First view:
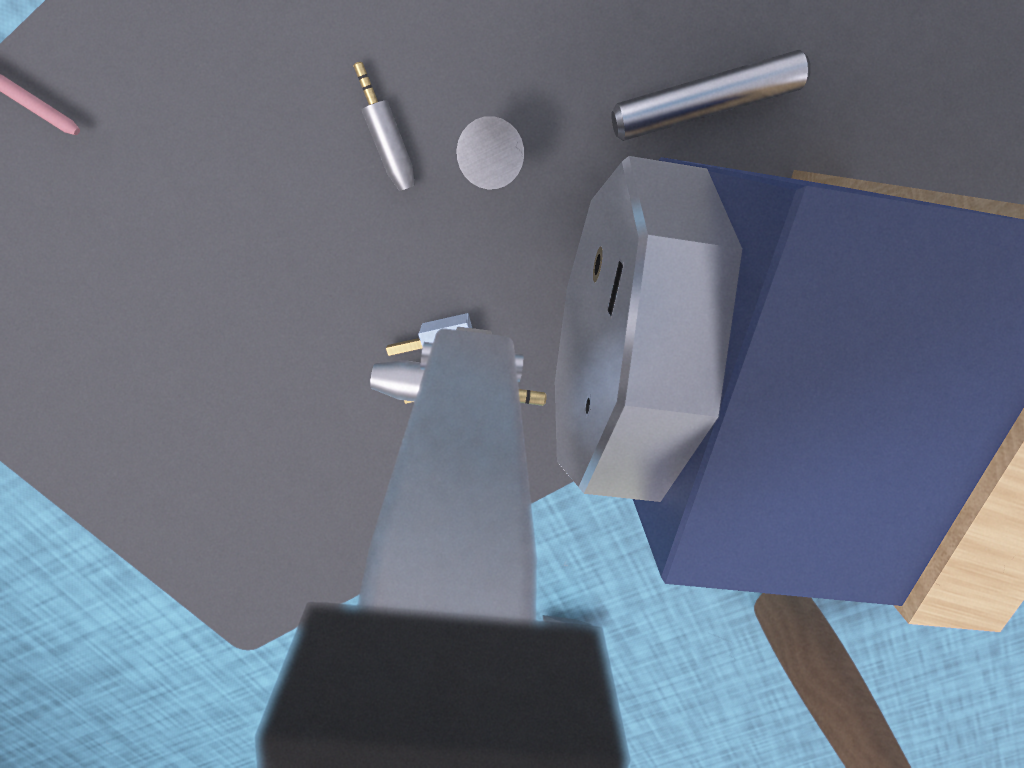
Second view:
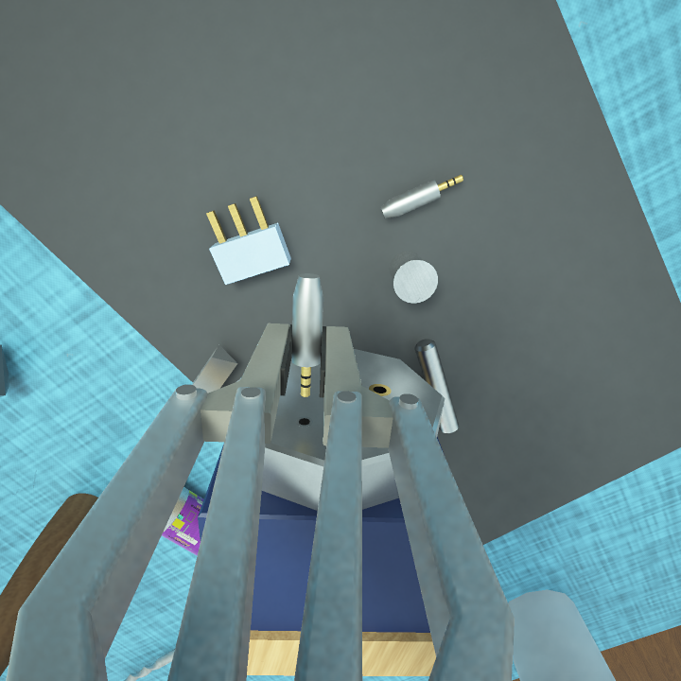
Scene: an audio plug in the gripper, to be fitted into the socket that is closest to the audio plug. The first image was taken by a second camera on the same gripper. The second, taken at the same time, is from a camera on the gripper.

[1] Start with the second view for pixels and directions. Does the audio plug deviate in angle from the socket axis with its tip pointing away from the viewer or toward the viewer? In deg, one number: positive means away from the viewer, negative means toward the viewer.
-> -2
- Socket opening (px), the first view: (587, 405)
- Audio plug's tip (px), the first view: (545, 399)
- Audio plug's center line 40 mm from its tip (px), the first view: (389, 378)
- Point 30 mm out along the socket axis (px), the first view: (471, 391)
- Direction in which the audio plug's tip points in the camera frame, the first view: [0.99, 0.13, 0.05]
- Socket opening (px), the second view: (304, 421)
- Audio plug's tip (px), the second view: (305, 395)
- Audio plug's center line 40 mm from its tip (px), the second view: (308, 288)
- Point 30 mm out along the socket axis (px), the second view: (306, 349)
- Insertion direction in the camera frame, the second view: [-0.07, 0.90, 0.42]
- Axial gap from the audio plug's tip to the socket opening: 10.9 mm
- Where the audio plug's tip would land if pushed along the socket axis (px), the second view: (304, 420)
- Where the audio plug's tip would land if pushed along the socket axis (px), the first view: (587, 404)
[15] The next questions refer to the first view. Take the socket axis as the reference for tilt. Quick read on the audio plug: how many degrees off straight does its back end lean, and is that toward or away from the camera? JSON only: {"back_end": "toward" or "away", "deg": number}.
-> {"back_end": "away", "deg": 2}
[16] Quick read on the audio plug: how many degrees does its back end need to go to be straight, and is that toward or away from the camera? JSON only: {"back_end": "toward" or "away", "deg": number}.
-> {"back_end": "toward", "deg": 2}
